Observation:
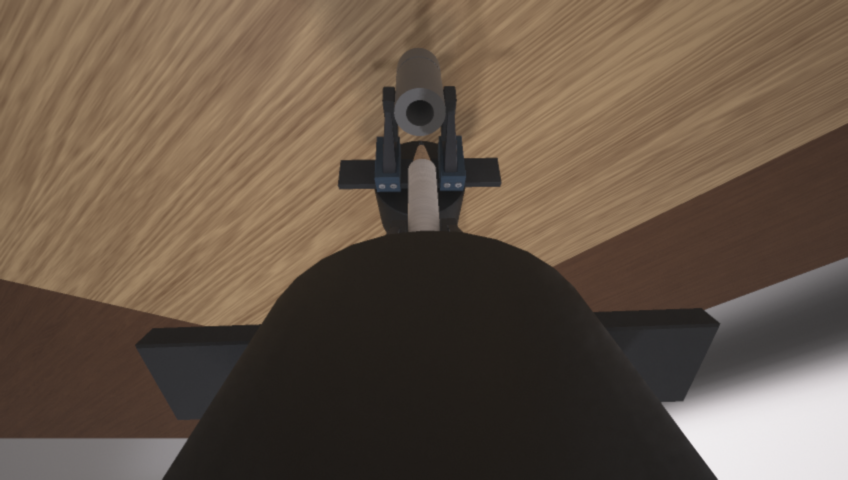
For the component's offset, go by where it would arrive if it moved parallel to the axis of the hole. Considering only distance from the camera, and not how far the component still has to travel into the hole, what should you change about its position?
Move it closer to the camera
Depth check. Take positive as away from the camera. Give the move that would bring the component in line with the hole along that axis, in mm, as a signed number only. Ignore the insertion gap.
-12.1
